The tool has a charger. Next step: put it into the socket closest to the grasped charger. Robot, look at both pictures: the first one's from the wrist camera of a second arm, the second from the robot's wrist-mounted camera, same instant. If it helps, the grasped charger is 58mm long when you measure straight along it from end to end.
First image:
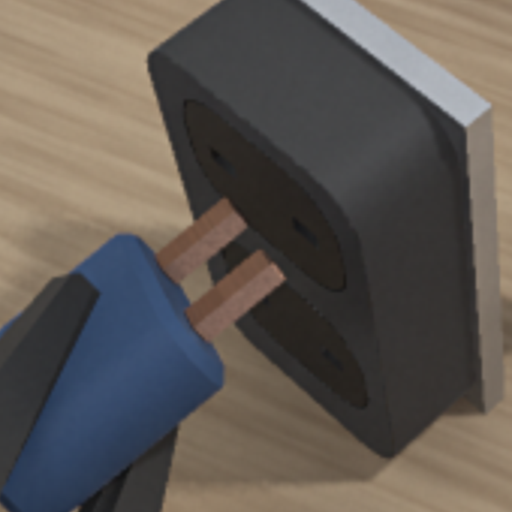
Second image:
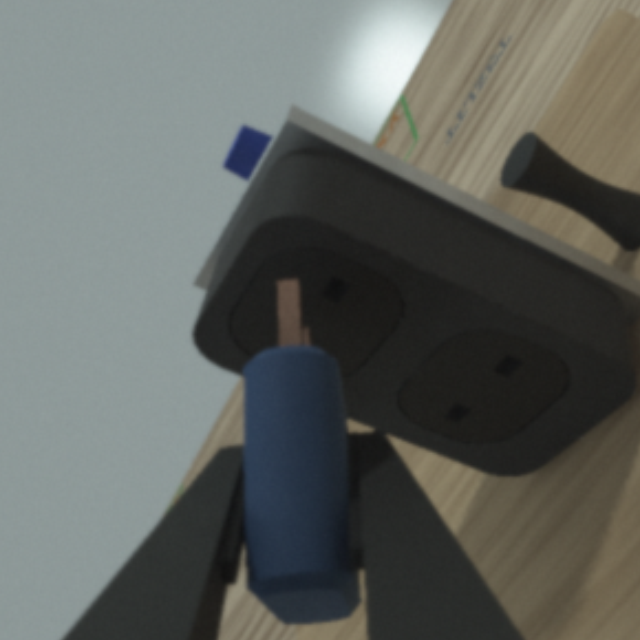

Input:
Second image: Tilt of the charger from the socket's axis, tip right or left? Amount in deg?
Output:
14 deg left
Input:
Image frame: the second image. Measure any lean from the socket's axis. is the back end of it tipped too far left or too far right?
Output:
right
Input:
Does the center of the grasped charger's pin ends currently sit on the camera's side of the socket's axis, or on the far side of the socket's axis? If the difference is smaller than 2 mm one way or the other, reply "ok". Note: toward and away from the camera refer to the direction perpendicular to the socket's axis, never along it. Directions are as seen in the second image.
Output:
Camera's side
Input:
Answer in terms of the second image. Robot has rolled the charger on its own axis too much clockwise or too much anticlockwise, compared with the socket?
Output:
anticlockwise
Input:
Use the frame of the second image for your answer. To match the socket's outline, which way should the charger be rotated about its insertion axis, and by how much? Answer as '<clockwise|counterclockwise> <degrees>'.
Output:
clockwise 30
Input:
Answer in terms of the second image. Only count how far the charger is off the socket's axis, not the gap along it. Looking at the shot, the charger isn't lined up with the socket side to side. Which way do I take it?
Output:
Right
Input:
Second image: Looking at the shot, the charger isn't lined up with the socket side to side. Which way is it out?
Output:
Left
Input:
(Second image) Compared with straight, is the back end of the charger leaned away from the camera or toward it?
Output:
Away from the camera
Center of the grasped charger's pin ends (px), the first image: [255, 235]
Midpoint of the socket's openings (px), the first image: [263, 197]
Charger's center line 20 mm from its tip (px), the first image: [165, 309]
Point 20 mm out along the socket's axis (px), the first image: [177, 265]
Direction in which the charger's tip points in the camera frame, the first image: [0.77, -0.64, 0.04]
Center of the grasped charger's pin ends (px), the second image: [295, 310]
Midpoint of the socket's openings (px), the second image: [314, 318]
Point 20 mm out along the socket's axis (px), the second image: [299, 389]
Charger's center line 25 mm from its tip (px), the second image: [301, 426]
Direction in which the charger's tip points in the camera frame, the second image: [-0.10, -0.85, 0.51]
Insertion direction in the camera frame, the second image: [0.08, -0.67, 0.74]
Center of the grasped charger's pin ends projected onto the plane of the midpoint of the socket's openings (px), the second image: [302, 280]
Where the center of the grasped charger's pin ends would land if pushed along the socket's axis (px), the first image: [294, 204]
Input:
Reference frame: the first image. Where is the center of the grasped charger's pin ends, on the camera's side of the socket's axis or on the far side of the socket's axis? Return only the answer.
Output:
Camera's side
